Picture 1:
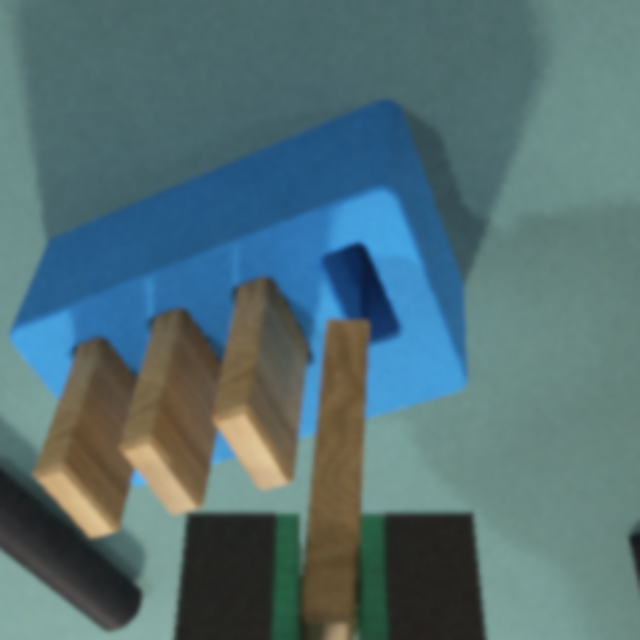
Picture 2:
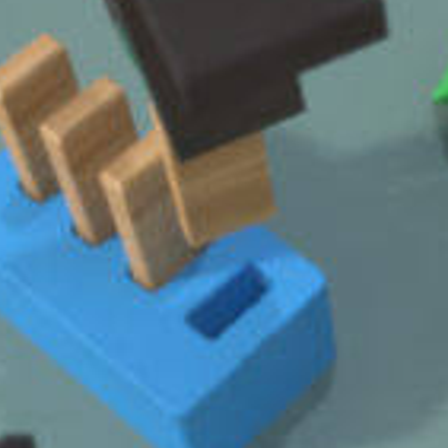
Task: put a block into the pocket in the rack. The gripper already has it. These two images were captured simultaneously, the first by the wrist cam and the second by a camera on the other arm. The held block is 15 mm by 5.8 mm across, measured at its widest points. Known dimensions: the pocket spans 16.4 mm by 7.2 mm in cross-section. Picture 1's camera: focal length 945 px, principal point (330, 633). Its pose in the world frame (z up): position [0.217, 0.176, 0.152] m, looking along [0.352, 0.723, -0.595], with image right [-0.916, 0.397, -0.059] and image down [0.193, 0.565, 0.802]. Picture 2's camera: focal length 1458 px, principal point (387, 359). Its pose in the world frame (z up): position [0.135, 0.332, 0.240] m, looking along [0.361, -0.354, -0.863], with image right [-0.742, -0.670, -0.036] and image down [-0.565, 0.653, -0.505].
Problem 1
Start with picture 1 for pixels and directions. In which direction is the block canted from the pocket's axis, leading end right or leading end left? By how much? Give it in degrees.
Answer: 0°
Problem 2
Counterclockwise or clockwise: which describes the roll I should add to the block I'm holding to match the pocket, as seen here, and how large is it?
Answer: Counterclockwise, 24°.
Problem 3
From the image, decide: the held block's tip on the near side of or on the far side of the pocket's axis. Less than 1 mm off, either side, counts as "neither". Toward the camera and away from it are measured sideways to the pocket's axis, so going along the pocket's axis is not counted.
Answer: near side
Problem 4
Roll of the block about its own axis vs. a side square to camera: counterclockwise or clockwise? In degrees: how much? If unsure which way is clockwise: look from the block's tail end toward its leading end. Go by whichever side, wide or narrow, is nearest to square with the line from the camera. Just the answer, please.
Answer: counterclockwise, 2°
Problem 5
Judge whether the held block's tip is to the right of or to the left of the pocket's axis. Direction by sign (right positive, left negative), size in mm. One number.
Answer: -1.5
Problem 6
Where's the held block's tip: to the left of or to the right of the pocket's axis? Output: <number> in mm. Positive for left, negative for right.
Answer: 1.5
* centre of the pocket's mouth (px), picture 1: (361, 296)
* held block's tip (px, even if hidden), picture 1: (346, 363)
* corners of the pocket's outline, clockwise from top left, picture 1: (318, 258), (363, 241), (402, 332), (360, 346)
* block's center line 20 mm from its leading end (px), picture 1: (339, 465)
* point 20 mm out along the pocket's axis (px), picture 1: (356, 382)
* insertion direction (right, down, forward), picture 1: [0.06, -0.80, 0.59]
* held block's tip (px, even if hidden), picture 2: (229, 221)
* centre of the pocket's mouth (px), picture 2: (231, 299)
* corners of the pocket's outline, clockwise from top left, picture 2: (183, 318), (249, 259), (278, 281), (212, 341)
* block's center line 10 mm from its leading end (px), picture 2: (221, 184)
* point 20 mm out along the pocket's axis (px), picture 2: (215, 233)
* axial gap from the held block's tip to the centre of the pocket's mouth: 19.8 mm
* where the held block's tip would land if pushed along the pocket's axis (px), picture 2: (244, 287)
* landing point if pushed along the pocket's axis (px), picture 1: (353, 279)
